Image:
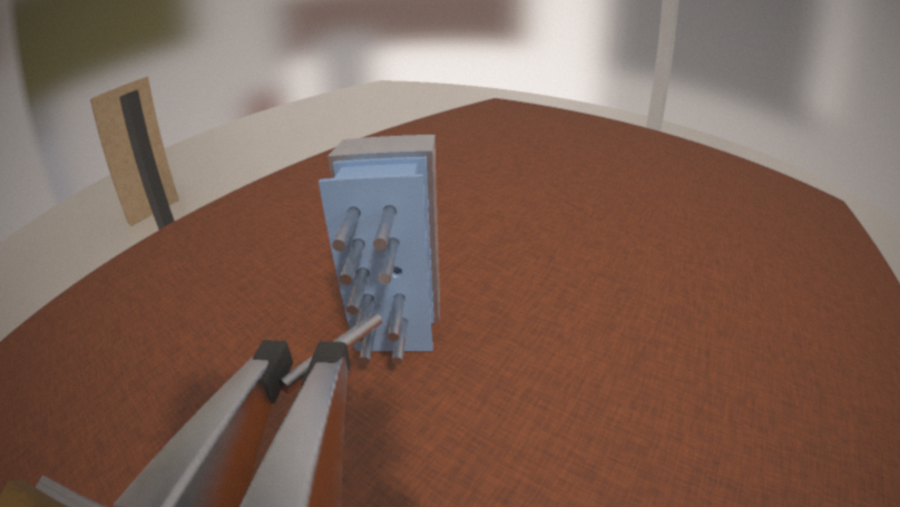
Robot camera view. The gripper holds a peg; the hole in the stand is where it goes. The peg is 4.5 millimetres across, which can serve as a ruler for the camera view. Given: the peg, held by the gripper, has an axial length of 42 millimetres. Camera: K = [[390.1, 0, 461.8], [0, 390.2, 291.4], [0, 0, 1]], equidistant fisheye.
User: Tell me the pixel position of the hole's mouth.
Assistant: [396, 272]

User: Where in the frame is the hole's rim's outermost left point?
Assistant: [390, 270]

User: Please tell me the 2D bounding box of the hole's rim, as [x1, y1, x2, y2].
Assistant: [390, 267, 402, 276]

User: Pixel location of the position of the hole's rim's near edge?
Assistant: [397, 267]

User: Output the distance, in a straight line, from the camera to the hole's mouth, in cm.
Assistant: 15.6 cm

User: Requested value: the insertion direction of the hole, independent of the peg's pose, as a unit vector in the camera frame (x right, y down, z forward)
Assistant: [-0.02, -0.62, 0.79]

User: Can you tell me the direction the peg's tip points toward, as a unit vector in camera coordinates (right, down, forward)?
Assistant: [0.44, -0.37, 0.82]

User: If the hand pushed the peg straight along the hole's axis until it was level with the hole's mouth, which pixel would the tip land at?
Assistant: [388, 267]

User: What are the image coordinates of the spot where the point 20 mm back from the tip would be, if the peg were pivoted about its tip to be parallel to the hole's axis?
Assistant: [367, 364]

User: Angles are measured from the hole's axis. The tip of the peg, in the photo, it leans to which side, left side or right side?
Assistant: right

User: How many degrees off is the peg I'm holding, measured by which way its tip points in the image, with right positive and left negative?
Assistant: 30°

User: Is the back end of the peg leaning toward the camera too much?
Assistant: Yes

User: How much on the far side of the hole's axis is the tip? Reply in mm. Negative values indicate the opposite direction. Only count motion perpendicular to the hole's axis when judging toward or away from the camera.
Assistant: -1

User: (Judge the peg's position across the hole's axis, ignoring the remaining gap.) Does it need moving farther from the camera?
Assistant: Yes.
